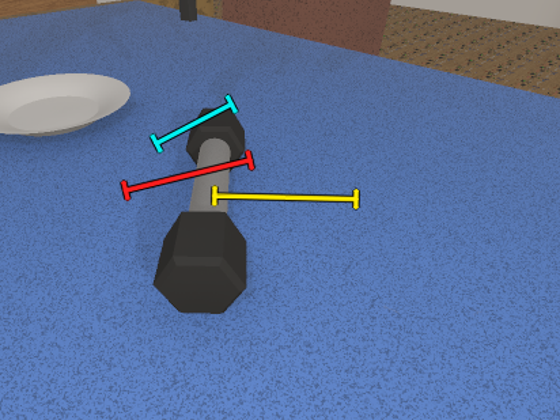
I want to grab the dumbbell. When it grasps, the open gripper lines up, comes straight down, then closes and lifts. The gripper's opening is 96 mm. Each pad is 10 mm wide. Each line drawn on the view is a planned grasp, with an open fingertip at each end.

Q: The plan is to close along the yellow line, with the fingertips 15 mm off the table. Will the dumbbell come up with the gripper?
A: No
